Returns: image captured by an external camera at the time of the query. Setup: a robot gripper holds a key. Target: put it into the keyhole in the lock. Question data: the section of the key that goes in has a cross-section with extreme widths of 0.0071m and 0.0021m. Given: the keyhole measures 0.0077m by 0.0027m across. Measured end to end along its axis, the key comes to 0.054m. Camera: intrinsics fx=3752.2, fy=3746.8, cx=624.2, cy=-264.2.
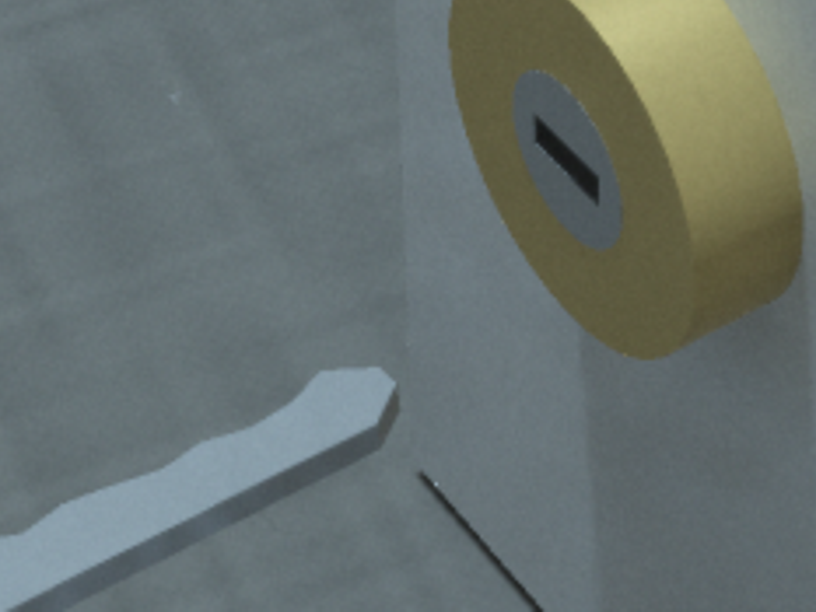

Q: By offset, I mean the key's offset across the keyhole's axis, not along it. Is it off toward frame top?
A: No
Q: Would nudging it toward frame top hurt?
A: No
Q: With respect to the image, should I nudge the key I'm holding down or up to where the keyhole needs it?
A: up
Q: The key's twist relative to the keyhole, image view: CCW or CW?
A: CCW
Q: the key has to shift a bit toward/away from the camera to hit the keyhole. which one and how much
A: away, 4.8 mm
